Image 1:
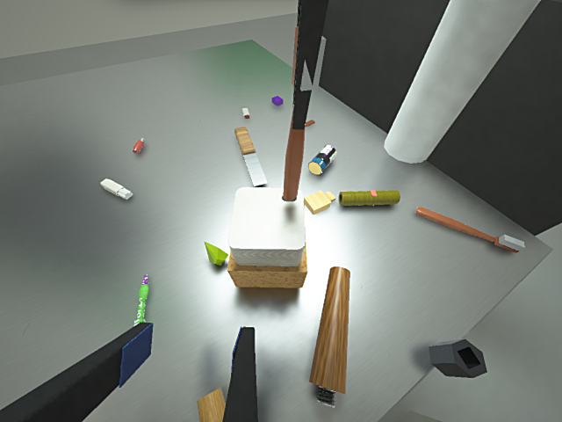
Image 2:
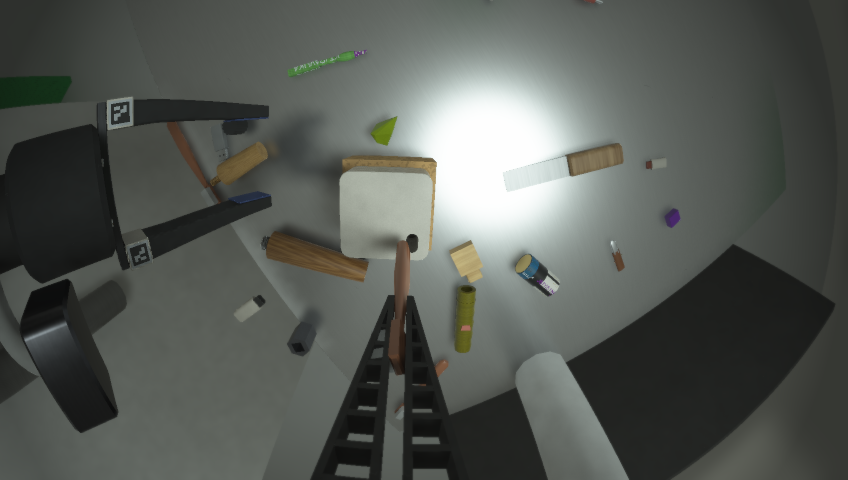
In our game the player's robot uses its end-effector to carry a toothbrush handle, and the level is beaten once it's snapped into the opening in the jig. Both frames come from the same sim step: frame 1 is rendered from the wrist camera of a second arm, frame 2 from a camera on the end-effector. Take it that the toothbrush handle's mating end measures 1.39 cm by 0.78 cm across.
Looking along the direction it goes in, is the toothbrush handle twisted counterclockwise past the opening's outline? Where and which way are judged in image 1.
Yes.
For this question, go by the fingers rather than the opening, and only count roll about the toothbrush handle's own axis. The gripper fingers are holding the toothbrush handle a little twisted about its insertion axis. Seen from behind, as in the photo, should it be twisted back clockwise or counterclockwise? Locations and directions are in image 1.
Clockwise
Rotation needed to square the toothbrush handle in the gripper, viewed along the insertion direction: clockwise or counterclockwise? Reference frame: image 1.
Clockwise
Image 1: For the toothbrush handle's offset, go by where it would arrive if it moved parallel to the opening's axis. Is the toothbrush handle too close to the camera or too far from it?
Too close
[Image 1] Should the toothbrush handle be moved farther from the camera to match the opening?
Yes
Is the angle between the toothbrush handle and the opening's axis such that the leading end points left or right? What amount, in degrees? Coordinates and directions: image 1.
left, 1°
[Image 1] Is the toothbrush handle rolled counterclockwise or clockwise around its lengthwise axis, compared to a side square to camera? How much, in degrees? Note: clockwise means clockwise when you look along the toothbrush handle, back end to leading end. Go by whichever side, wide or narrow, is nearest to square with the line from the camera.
counterclockwise, 22°
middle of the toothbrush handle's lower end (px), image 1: (289, 197)
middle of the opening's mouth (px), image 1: (289, 197)
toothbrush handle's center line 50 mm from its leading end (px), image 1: (294, 155)
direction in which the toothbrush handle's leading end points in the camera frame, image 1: [-0.03, 0.58, 0.82]
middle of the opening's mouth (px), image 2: (412, 243)
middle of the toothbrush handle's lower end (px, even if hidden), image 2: (403, 247)
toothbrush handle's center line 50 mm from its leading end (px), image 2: (402, 278)
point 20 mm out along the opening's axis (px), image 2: (412, 253)
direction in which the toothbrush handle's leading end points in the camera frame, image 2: [0.00, -0.35, 0.94]
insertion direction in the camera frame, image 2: [0.00, -0.33, 0.94]
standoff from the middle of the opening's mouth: 7.8 mm
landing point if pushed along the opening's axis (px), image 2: (404, 243)
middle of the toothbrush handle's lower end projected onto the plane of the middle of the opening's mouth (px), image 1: (289, 202)
